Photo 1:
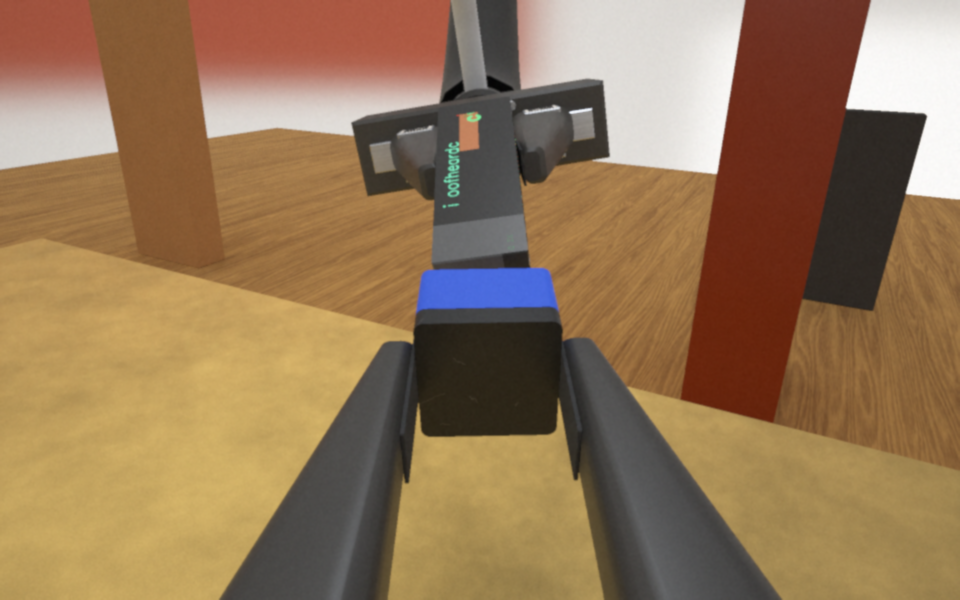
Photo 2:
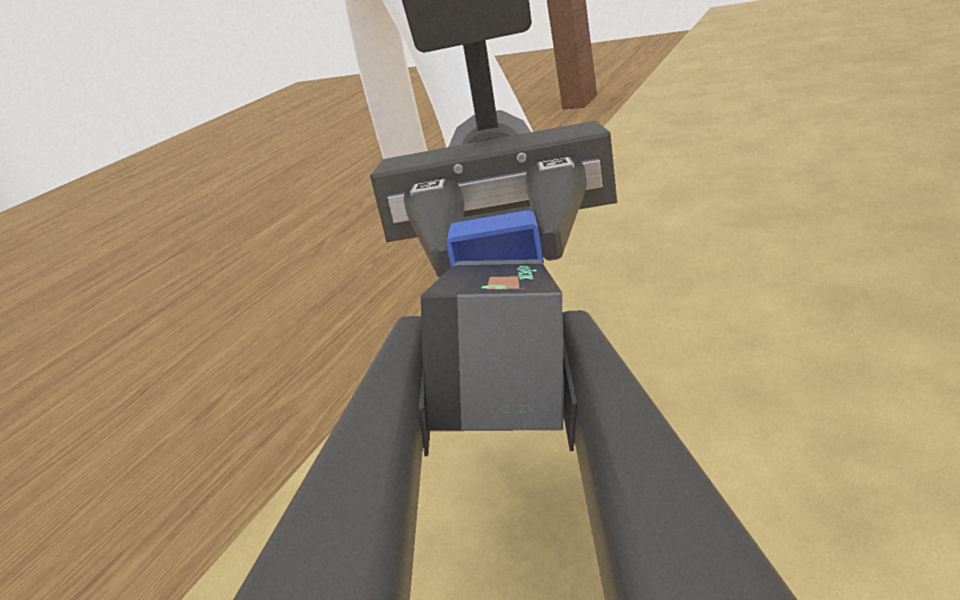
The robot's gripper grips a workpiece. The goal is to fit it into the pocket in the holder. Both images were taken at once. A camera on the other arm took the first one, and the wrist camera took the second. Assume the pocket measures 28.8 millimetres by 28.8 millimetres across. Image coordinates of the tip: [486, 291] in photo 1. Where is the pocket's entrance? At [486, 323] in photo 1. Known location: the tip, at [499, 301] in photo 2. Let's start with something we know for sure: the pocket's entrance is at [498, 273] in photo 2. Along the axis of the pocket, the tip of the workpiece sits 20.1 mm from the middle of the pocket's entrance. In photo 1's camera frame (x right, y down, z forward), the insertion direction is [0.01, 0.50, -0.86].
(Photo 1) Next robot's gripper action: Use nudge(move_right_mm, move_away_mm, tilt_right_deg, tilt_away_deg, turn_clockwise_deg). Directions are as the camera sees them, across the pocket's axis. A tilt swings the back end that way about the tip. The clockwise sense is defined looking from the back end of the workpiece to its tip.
nudge(-0.3, -1.9, 0, 15, -8)
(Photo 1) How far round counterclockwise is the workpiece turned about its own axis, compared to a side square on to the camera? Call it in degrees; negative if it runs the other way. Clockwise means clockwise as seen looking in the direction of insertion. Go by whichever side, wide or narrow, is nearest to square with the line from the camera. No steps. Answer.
-6.6
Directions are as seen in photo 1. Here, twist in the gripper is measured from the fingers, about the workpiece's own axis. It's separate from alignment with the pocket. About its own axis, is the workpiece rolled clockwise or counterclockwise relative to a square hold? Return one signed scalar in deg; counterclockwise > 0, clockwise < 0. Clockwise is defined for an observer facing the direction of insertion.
-0.6
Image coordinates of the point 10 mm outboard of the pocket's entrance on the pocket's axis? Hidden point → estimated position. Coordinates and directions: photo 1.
[485, 304]
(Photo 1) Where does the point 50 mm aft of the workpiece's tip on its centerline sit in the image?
[481, 188]
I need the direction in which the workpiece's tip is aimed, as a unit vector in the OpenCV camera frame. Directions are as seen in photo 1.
[0.03, 0.71, -0.70]
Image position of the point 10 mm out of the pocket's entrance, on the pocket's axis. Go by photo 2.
[499, 284]
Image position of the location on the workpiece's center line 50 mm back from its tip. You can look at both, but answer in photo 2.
[496, 329]
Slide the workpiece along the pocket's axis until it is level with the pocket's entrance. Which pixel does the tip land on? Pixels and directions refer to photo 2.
[498, 279]
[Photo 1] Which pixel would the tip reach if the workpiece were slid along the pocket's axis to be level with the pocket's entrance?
[487, 330]
